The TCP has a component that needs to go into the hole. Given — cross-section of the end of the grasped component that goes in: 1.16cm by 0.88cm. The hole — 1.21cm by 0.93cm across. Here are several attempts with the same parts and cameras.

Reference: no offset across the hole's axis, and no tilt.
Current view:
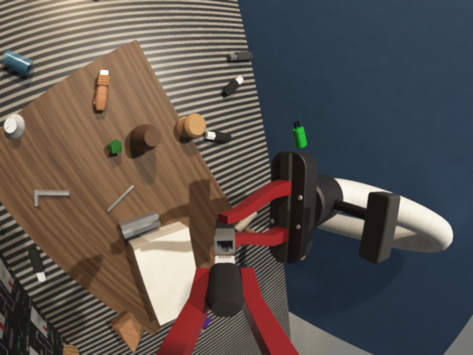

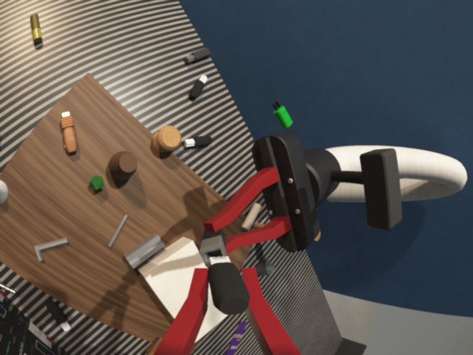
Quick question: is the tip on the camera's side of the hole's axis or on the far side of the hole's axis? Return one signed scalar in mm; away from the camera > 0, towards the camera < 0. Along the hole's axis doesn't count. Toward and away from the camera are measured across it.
-1.8
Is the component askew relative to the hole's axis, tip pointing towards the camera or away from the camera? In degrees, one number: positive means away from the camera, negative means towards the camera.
3
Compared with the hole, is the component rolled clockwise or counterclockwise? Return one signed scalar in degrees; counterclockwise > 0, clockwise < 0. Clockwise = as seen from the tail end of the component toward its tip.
-16
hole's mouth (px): (213, 255)
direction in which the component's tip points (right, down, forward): [-0.19, -0.07, 0.98]

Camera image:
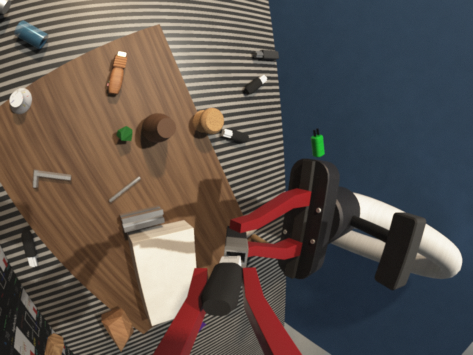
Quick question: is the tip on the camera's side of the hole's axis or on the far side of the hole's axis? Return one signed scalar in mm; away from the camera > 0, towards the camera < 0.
1.2
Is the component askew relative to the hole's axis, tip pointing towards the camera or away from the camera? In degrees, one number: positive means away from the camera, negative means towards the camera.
1
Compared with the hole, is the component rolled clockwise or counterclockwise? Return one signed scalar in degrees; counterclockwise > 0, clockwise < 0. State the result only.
12
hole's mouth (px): (235, 257)
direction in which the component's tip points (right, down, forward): [0.11, -0.10, 0.99]

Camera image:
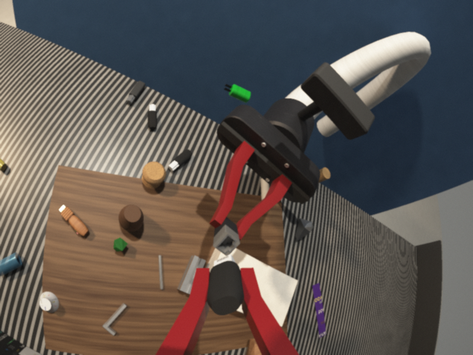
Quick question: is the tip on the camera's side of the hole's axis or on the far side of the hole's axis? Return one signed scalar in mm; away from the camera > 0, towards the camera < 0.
0.3
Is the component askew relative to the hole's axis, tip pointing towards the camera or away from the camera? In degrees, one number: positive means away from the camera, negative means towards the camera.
4
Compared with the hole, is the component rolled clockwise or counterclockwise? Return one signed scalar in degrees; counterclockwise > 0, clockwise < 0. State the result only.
-25
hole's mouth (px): (226, 244)
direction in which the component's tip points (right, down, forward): [-0.05, -0.05, 1.00]

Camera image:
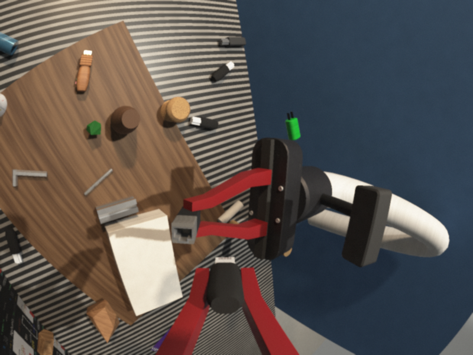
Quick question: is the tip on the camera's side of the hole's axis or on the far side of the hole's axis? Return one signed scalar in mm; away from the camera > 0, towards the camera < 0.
9.0
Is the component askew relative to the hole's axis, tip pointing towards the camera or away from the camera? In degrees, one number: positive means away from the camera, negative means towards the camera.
5
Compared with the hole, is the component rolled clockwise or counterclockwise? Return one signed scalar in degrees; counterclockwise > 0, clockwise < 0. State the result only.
3
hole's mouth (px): (182, 233)
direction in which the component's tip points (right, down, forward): [-0.04, -0.05, 1.00]

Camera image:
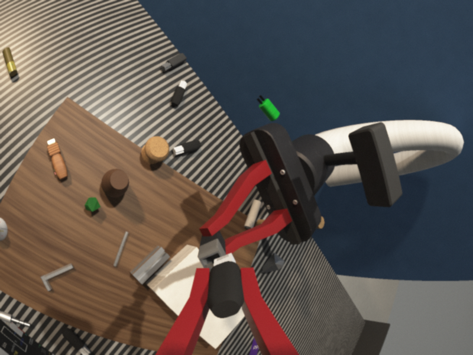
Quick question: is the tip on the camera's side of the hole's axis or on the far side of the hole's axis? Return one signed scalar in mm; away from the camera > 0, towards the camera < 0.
-3.6
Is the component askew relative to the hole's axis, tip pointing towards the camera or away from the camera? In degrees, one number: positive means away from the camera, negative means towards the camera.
-1
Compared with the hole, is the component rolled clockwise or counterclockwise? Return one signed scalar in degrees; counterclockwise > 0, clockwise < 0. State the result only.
-2
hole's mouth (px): (212, 260)
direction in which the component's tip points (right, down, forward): [-0.05, -0.11, 0.99]

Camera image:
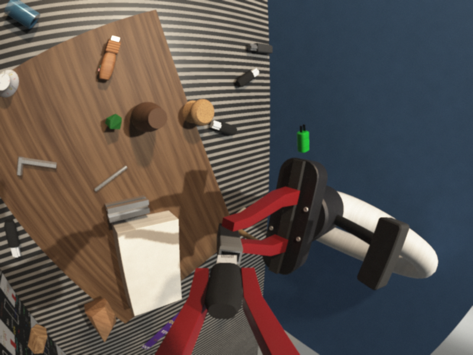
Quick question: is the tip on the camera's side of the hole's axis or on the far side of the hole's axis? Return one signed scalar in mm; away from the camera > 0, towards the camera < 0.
-1.4
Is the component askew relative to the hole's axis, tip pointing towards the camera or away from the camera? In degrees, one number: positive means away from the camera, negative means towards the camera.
1
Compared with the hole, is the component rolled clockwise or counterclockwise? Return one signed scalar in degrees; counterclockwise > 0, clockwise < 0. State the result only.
9
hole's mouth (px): (230, 256)
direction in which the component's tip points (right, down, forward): [0.02, -0.15, 0.99]

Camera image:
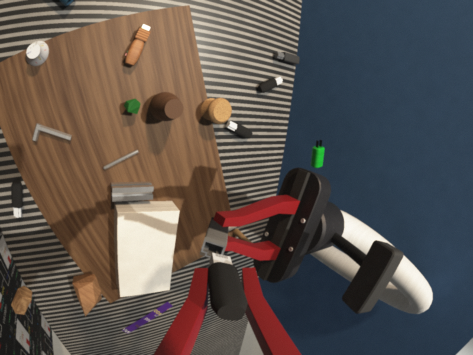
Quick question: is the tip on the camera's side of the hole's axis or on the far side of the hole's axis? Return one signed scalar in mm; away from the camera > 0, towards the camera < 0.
1.3
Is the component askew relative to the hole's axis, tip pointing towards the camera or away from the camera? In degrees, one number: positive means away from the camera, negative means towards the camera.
-1
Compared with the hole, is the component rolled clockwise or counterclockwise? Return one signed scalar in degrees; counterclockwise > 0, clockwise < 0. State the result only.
0
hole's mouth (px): (213, 249)
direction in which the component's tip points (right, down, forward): [-0.16, -0.18, 0.97]
